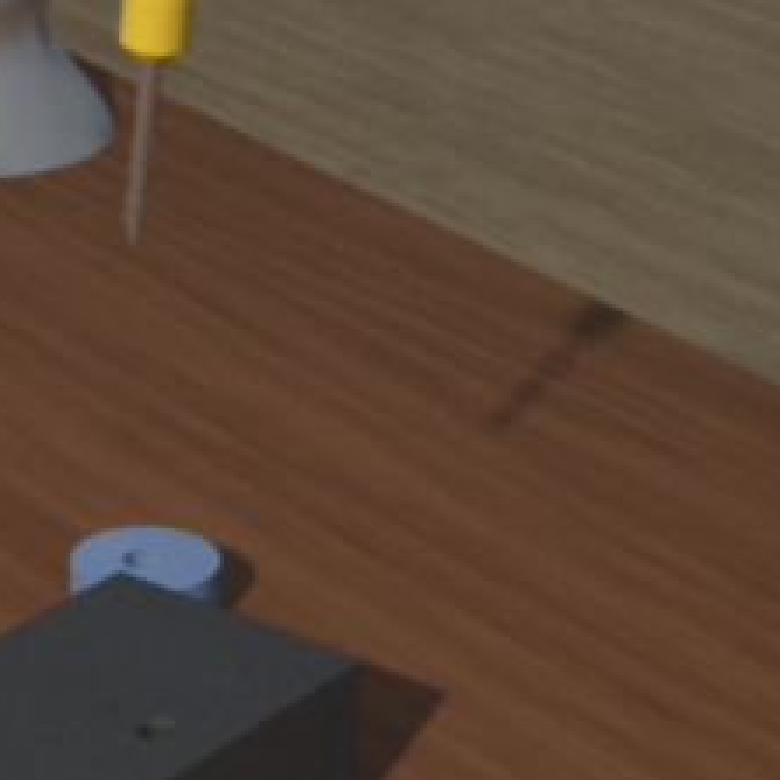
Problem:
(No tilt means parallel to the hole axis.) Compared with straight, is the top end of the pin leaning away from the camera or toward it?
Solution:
Toward

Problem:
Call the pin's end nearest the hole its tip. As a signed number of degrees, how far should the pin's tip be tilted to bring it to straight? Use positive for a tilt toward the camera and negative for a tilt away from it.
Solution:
+4°

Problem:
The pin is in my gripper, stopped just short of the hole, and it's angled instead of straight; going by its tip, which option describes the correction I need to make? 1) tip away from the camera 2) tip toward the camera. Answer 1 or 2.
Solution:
2

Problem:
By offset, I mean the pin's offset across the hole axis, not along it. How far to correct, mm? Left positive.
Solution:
-4.1 mm

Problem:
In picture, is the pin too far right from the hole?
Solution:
No

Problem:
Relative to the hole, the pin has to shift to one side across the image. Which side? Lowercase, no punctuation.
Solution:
right

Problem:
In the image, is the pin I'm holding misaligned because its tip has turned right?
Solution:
No

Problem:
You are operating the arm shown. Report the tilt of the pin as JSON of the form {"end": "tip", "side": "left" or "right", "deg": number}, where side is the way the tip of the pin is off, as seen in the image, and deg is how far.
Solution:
{"end": "tip", "side": "left", "deg": 5}

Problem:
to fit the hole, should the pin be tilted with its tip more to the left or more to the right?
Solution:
right
